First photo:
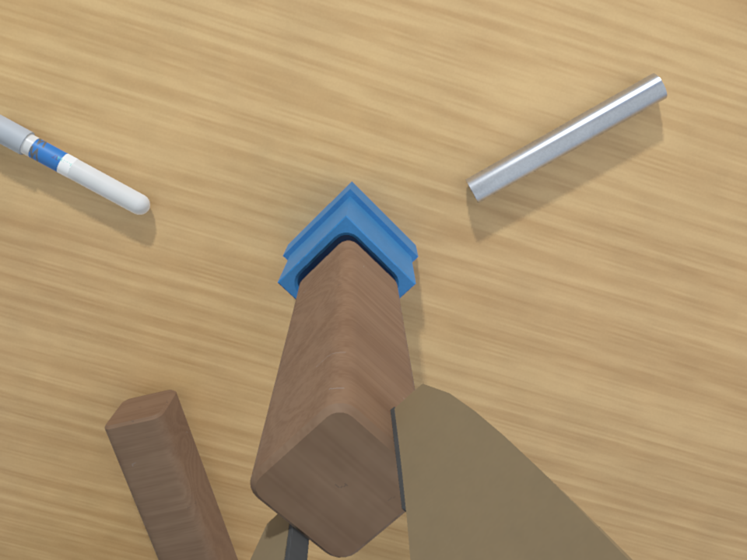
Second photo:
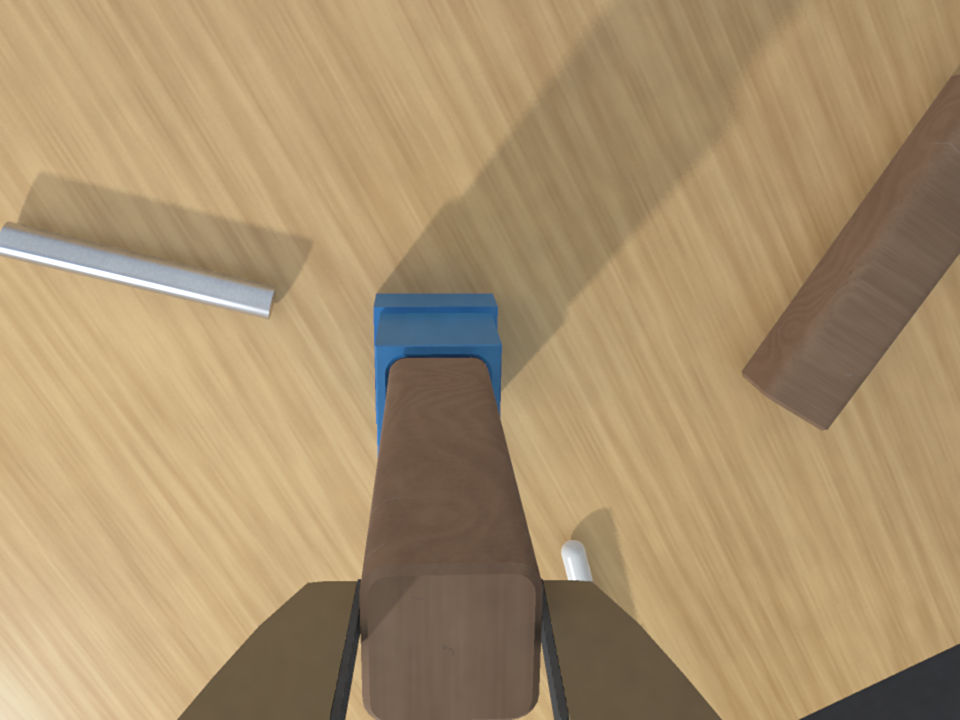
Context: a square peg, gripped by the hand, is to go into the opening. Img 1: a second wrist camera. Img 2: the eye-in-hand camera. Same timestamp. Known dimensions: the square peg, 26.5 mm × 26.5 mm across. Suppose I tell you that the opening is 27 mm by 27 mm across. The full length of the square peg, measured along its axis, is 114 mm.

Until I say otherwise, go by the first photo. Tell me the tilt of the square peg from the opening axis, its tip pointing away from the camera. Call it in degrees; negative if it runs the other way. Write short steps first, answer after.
Tip at (348, 287)
50 mm back along its center line: (346, 346)
If it were straight, that would be at (341, 343)
The difference has a component of 1.9 px farther from the camera
At about 3.37 px/mm, that's 1.9 / 3.37 = 0.6 mm
Its rear end leans asin(0.6 / 50) = 1° that way, so its tip points closer to the camera
So: -1
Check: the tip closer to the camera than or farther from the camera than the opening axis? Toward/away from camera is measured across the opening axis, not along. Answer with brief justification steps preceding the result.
The first photo: tip at (348, 287), opening at (346, 283)
The second photo: tip at (438, 403), opening at (438, 404)
Let g be the gap along the axis, d the offset away from the first photo's camera, and s the offset to the right in the first photo
s ≈ 0.8 mm
In the first photo it looks 1.2 mm out along the axis: 0.31 g + 0.95 d - 0.01 s = 1.2
In the second photo it looks -0.3 mm out along the axis: 0.34 g - 0.52 d - 0.78 s = -0.3
Solving: g = 1.9 mm, d = 0.6 mm
So: Farther
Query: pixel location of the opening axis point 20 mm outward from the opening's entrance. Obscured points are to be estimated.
(343, 302)
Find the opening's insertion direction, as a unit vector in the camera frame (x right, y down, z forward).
[0.01, -0.30, 0.95]
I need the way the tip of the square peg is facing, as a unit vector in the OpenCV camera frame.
[-0.02, -0.31, 0.95]
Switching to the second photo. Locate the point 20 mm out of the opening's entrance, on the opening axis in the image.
(440, 432)
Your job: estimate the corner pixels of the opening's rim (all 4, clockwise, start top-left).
(388, 358), (488, 357), (487, 449), (390, 451)
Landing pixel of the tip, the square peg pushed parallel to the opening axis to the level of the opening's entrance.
(438, 401)
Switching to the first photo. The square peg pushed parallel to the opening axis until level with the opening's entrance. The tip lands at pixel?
(348, 285)
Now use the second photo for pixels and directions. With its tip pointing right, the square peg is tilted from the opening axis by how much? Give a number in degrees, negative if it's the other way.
0
